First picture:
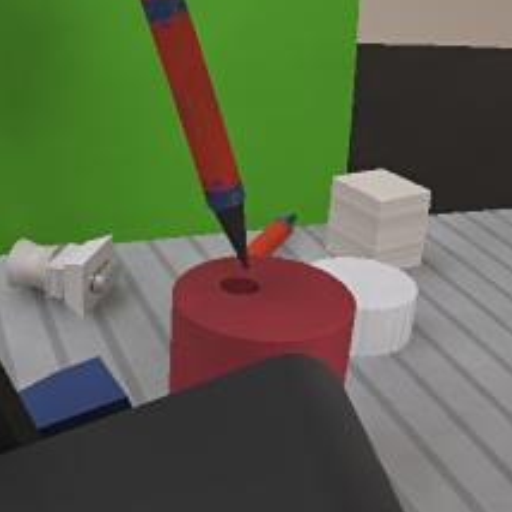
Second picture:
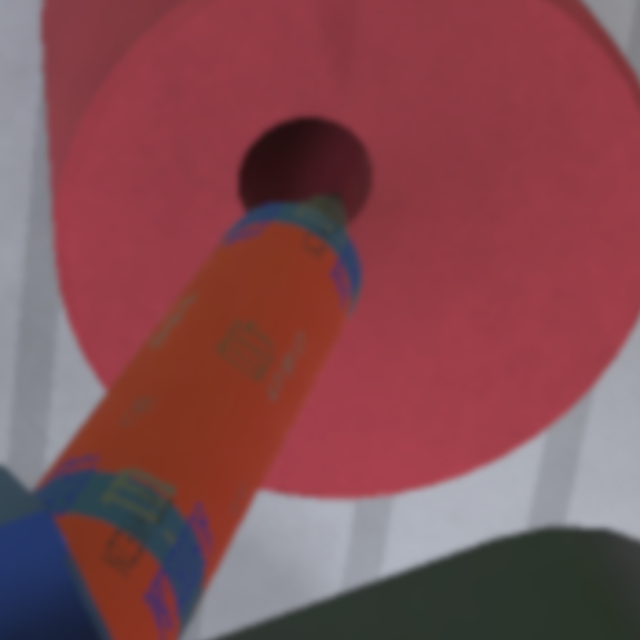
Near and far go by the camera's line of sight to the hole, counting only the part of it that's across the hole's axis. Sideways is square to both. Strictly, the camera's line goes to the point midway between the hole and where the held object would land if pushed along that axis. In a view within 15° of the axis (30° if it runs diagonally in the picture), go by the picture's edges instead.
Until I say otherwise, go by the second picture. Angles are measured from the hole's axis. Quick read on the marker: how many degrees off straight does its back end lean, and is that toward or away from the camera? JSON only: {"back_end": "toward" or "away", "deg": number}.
{"back_end": "toward", "deg": 12.0}

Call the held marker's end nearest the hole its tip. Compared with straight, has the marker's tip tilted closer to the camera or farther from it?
Farther from the camera.

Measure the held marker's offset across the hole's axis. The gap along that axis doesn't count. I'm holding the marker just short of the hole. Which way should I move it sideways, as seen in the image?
Left.

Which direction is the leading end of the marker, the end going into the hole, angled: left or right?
right
